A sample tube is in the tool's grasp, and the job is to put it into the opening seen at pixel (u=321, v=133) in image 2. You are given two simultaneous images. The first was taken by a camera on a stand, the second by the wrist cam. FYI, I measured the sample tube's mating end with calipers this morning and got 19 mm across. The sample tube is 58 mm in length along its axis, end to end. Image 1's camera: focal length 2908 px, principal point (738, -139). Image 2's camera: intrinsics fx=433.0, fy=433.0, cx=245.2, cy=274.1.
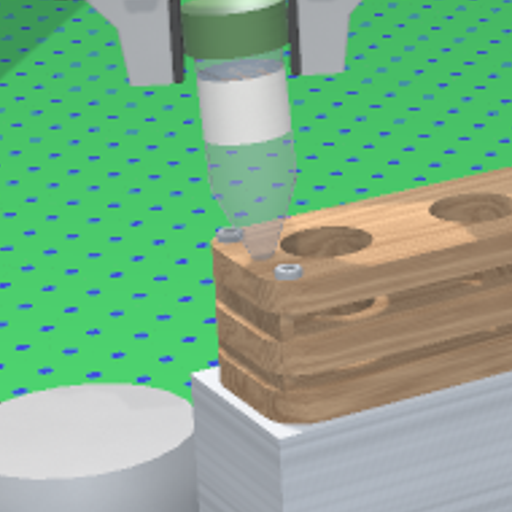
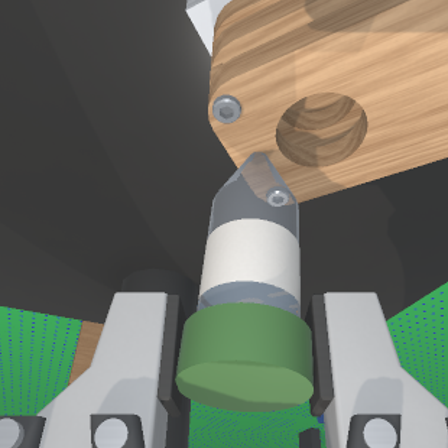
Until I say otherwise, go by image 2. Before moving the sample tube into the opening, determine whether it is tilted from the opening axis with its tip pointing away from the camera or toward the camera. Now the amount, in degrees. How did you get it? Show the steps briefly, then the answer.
If it were straight, the sample tube would be seen about 42° from end-on
It's seen about 40° from end-on
Its tail end leans 42 - 40 = 2° toward the camera, so its tip points away from the camera
Answer: Away, 2°
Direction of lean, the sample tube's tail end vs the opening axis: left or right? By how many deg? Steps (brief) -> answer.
Tip at (258, 159)
50 mm back along its center line: (246, 346)
If it were straight, that would be at (262, 352)
The difference has a component of 14.4 px left
At about 5.59 px/mm, that's 14.4 / 5.59 = 2.6 mm
Its tail end leans asin(2.6 / 50) = 3° that way, so its tip points right
Answer: Left, 3°
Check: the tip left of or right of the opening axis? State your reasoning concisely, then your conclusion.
Tip at (258, 159), opening at (321, 133)
Gap along the axis ≈ 0.3 mm
Pushed straight in, it lands at (258, 158)
Its miss has a component of 64.4 px left
Scale that way ≈ 4.28 px/mm
Offset = 64.4 / 4.28 = 15.0 mm
Answer: Left
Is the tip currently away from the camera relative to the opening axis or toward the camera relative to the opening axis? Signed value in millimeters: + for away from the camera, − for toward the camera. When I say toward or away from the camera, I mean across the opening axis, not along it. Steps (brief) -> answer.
Image 2: tip at (258, 159), opening at (321, 133)
Image 1: tip at (262, 256), opening at (326, 241)
Let g be the gap along the axis, d the offset away from image 2's camera, and s the offset to the right in image 2
s ≈ -15.1 mm
In image 2 it looks 3.1 mm out along the axis: 0.64 g + 0.76 d + 0.09 s = 3.1
In image 1 it looks -2.3 mm out along the axis: 0.94 g - 0.33 d + 0.05 s = -2.3
Solving: g = 0.3 mm, d = 5.6 mm
Answer: 5.6
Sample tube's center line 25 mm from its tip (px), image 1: (249, 147)
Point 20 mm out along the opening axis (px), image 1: (321, 156)
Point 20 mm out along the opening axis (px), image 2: (330, 198)
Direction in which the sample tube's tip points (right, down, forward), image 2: [0.06, -0.81, 0.58]
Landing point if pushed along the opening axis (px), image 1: (262, 258)
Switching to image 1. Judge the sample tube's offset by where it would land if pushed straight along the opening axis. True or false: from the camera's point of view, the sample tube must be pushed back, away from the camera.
True
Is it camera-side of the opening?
Yes.
